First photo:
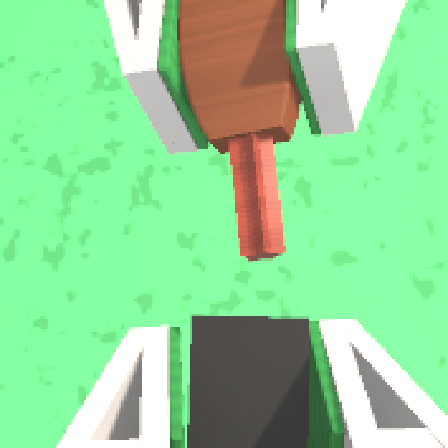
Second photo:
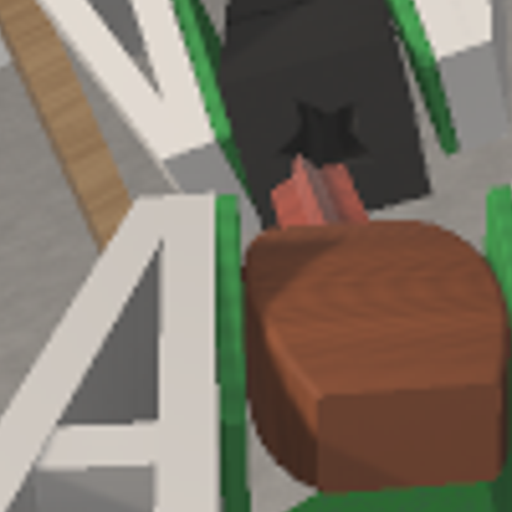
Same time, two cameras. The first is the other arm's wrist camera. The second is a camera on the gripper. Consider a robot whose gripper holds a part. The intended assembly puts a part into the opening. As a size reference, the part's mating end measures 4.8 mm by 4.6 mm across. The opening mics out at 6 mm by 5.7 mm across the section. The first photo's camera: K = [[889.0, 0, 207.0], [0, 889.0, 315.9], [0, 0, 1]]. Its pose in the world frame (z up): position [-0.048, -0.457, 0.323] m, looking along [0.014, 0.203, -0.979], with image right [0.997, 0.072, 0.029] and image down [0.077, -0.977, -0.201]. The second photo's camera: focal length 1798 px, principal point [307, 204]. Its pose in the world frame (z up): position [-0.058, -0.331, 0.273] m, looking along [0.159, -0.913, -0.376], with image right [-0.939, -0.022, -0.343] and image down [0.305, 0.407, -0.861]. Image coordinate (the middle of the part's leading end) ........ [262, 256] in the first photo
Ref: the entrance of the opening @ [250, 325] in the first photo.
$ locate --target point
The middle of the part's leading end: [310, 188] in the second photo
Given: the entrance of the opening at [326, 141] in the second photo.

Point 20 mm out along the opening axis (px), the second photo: [333, 263]
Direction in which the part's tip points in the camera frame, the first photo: [0.09, 0.98, -0.17]
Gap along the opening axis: 7.4 mm
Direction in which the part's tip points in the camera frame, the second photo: [-0.13, -0.33, 0.94]

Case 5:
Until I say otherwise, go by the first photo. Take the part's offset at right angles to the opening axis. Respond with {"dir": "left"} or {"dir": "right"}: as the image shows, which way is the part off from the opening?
{"dir": "right"}

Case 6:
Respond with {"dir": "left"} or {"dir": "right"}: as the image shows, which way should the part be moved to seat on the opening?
{"dir": "left"}
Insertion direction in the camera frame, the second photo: [-0.01, -0.37, 0.93]
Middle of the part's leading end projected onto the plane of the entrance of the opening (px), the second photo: [309, 147]
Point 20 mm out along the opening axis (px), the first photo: [253, 142]
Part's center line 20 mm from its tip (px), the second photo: [360, 314]

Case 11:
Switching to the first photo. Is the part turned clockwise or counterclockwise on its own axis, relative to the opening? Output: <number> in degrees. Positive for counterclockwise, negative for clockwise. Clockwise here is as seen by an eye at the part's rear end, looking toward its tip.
-14.6

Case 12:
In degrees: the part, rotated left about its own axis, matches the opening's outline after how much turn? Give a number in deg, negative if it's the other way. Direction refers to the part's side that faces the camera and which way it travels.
-14.6
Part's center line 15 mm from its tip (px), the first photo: [248, 122]
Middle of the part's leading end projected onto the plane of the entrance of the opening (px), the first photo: [261, 326]

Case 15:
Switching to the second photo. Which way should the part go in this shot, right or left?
It should go right.

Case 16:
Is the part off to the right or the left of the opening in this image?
The left

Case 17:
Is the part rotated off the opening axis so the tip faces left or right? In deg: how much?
Left, 6.8°

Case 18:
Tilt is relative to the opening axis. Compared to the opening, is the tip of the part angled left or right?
Left.
